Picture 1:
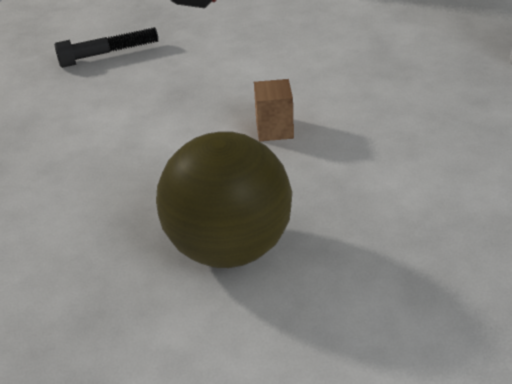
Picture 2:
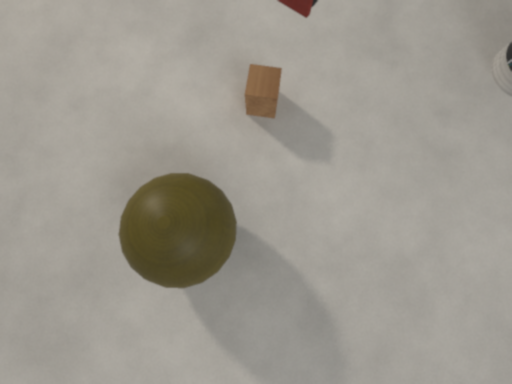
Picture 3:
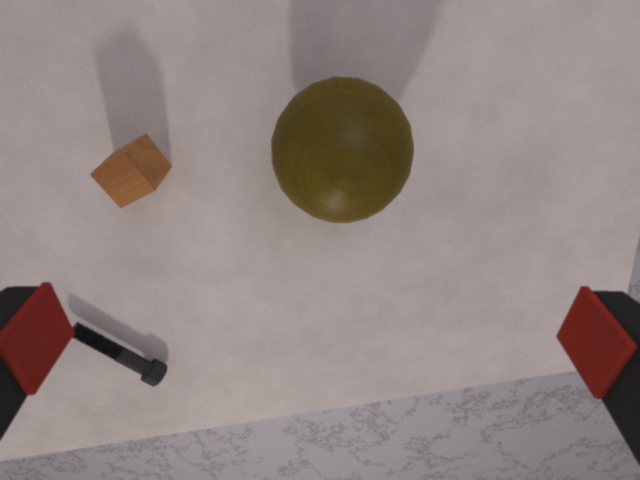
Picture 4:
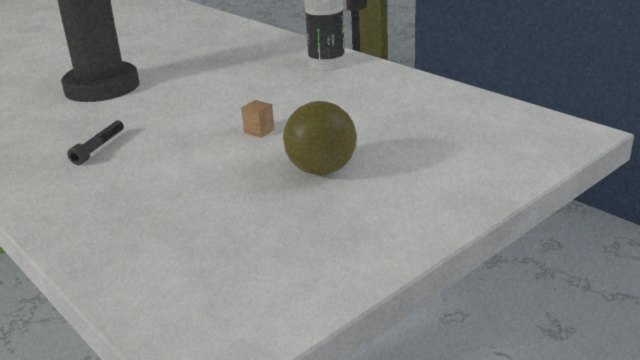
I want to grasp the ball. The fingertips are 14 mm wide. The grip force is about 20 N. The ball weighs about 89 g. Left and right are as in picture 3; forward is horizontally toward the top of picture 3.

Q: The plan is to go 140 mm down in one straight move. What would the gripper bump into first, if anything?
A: Nothing
